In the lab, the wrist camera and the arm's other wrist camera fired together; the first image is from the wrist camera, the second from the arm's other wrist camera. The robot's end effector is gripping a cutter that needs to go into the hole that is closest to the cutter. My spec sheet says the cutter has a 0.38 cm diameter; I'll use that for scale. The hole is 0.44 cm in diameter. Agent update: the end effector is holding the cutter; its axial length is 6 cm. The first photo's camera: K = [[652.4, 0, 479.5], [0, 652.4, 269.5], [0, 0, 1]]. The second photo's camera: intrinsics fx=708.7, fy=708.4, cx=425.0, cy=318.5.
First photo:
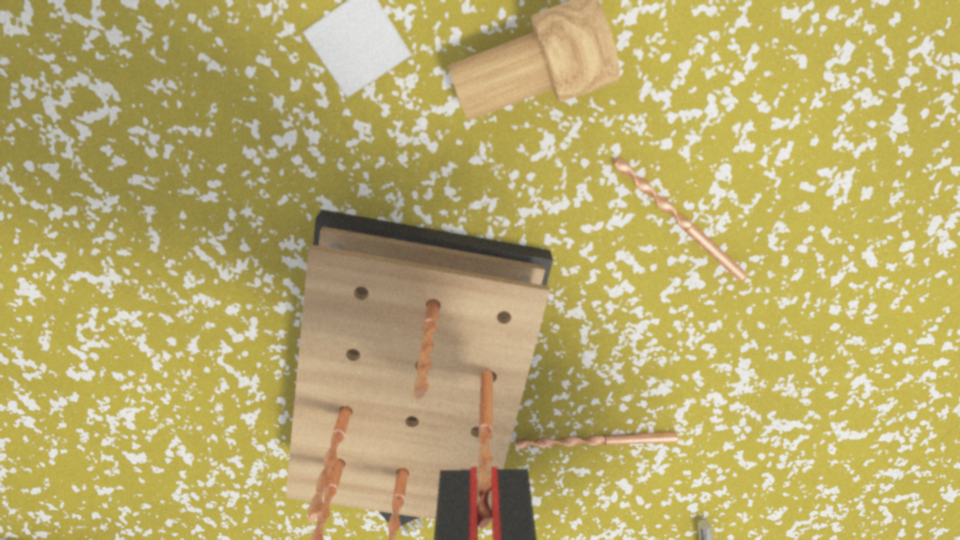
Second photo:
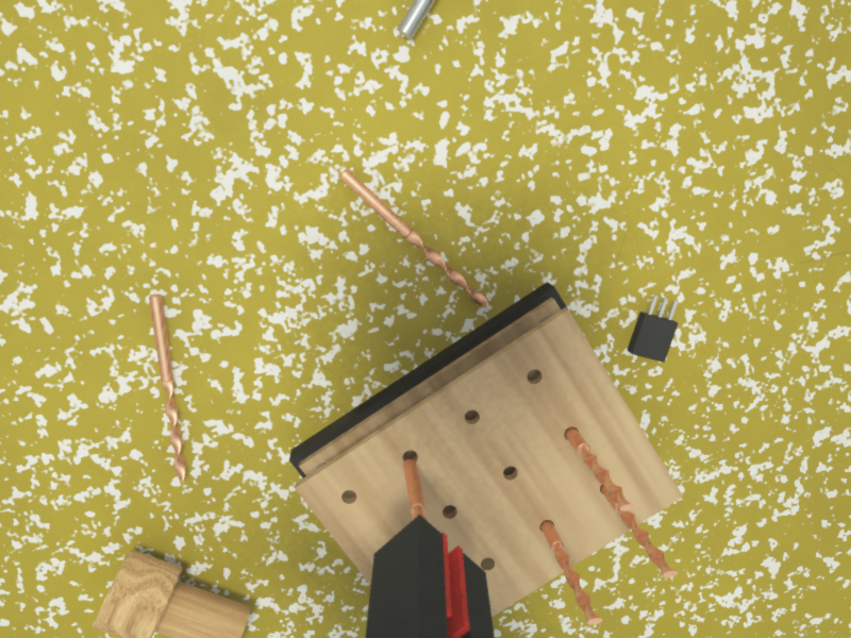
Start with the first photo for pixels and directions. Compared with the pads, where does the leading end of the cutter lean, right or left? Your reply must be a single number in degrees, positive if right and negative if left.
1.3
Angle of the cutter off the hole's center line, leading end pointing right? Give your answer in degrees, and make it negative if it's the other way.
1.1
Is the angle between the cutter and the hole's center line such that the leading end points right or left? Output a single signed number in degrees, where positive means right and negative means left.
1.1
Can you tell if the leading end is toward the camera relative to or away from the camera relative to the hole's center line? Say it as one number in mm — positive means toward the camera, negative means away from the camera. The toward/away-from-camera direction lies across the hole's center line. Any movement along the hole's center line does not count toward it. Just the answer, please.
1
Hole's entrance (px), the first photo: (490, 377)
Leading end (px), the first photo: (486, 375)
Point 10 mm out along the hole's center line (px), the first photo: (490, 395)
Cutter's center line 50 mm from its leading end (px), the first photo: (484, 492)
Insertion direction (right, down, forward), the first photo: [0.00, -0.41, 0.91]
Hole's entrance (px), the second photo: (410, 457)
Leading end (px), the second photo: (409, 464)
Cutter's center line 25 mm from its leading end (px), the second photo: (417, 507)
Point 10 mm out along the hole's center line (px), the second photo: (412, 472)
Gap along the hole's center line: 1 mm
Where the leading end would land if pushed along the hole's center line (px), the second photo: (409, 463)
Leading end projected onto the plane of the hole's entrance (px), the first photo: (486, 373)
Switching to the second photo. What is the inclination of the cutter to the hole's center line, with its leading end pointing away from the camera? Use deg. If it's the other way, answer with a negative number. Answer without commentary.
-0.8
